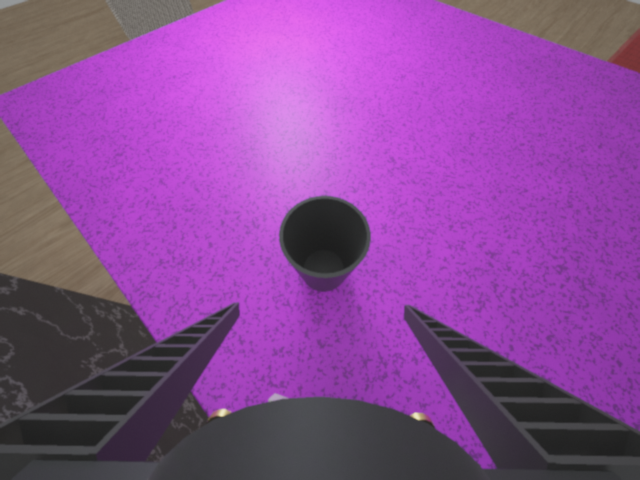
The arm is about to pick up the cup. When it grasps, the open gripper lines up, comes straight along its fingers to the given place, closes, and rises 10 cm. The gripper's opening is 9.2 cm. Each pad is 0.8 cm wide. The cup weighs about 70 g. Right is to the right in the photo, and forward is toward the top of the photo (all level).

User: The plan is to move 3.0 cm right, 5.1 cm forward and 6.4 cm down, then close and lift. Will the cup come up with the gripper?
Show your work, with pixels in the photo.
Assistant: Open fingertips: [303, 262] and [405, 263]
Their height above the table: 7.6 cm
Way in: a finger hits the cup at [300, 270].
Answer: No.

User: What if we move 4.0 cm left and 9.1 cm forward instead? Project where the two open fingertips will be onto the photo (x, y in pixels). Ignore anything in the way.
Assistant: [203, 180] and [329, 181]

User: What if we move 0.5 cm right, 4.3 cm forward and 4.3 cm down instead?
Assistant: [270, 263] and [385, 264]

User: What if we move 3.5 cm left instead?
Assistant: [178, 309] and [341, 311]

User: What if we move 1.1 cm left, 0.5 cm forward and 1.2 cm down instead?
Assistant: [229, 304] and [379, 306]

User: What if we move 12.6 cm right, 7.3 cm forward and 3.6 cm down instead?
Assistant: [417, 226] and [529, 227]

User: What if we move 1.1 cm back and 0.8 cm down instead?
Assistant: [241, 330] and [402, 333]

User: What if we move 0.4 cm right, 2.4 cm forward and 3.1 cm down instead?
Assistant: [263, 282] and [389, 283]

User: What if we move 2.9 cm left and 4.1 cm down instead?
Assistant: [217, 318] and [345, 320]
